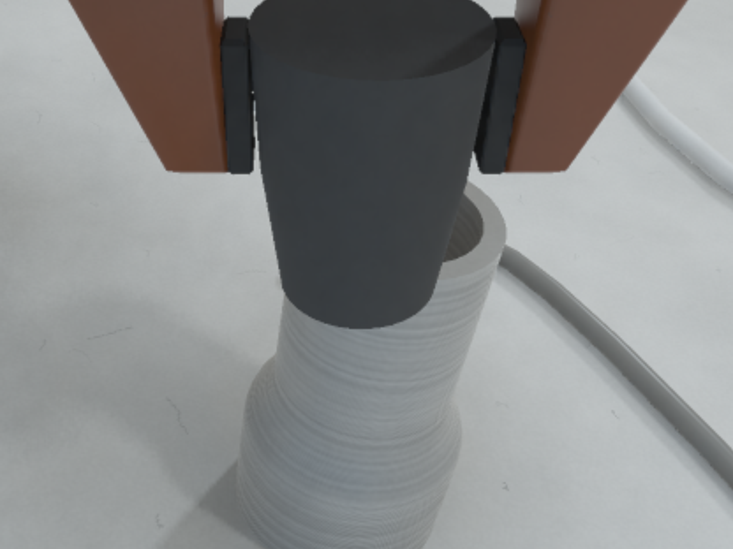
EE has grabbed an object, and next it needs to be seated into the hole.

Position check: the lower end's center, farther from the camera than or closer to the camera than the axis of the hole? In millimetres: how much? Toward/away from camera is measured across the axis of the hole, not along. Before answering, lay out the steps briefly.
Lower end at [357, 277], hole at [401, 212]
Gap along the axis ≈ 3.4 mm
Pushed straight in, it lands at [353, 299]
Its miss has a component of 95.0 px closer to the camera
Scale that way ≈ 4.81 px/mm
Offset = 95.0 / 4.81 = 19.8 mm
Answer: Closer, 19.8 mm
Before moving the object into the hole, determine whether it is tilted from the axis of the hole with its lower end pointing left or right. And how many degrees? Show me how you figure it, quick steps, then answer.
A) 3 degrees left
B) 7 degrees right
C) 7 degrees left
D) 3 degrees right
Lower end at [357, 277]
20 mm back along its center line: [366, 119]
If it were straight, that would be at [389, 120]
The difference has a component of 23.3 px left
At about 10.21 px/mm, that's 23.3 / 10.21 = 2.3 mm
Its upper end leans asin(2.3 / 20) = 7° that way, so its lower end points right
Answer: B
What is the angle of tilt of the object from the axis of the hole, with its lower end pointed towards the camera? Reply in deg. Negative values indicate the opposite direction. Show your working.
If it were straight, the object would be seen about 52° from end-on
It's seen about 51° from end-on
Its upper end leans 52 - 51 = 1° closer to the camera, so its lower end points farther from the camera
Answer: -1
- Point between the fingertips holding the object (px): [364, 161]
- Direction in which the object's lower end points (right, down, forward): [0.00, 0.75, 0.67]
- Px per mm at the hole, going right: 7.6
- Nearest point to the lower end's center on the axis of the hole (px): [406, 191]
